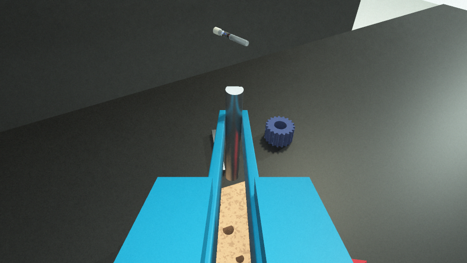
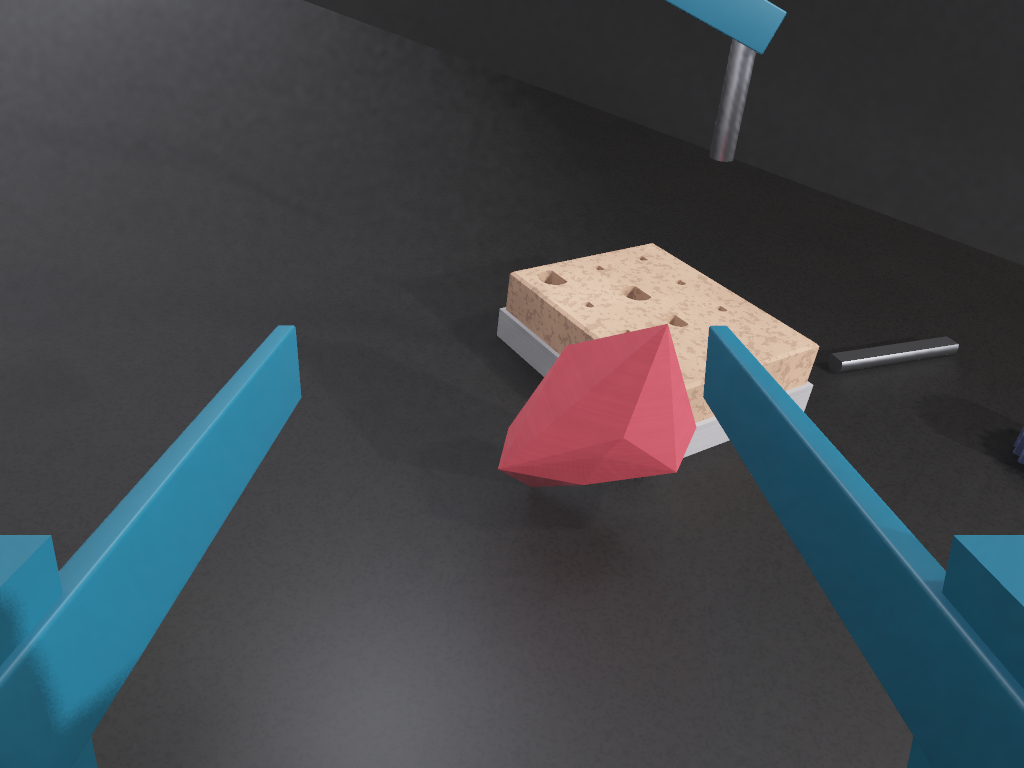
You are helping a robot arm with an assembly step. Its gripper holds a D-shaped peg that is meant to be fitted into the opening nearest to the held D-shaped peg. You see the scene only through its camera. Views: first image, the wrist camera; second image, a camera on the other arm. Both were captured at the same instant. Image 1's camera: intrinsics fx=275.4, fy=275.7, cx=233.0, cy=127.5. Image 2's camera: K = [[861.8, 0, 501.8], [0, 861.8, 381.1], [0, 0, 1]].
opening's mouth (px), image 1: (228, 229)
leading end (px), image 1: (231, 175)
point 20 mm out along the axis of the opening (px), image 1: (228, 214)
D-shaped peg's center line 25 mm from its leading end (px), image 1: (232, 146)
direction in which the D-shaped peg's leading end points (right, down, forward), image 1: [-0.02, 0.73, 0.69]
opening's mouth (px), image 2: (677, 320)
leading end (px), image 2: (722, 157)
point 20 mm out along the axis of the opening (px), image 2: (689, 270)
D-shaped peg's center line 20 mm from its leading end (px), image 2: (735, 93)
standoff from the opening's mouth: 61.1 mm
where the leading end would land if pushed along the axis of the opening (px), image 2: (681, 323)
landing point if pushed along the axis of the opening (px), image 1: (231, 228)
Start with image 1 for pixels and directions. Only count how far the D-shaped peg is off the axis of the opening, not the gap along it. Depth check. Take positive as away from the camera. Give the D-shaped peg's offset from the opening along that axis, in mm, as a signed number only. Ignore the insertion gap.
+1.0
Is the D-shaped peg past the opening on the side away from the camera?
Yes
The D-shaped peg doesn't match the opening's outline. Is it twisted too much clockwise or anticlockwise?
clockwise
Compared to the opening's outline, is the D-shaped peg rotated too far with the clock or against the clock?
with
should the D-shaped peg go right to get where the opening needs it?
no
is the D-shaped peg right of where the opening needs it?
yes
